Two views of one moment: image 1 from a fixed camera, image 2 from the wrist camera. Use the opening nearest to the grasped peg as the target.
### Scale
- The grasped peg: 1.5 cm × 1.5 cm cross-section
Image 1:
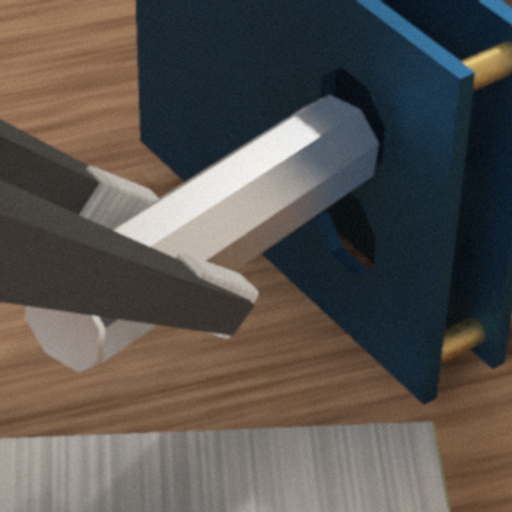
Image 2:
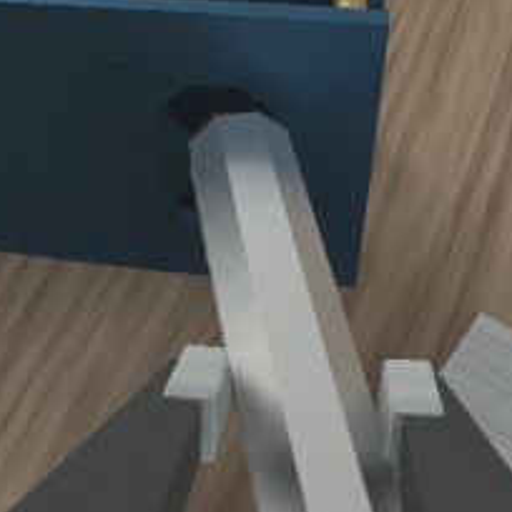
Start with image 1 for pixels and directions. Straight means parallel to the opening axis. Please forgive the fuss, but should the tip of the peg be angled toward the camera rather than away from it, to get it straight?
Yes
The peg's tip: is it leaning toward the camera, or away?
away
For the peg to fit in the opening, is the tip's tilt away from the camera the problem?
Yes
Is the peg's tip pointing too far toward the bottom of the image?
No
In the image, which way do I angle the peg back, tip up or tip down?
Tip down
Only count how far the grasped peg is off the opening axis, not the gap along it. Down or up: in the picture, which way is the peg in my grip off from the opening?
down
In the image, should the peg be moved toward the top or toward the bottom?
Top
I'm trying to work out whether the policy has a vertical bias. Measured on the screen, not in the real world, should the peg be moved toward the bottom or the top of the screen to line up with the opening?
Top
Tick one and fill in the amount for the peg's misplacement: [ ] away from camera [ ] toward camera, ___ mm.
Toward camera, 3.0 mm
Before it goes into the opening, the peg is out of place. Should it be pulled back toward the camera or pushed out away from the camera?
Pushed out
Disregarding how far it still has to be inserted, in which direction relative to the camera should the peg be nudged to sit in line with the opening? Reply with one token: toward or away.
away
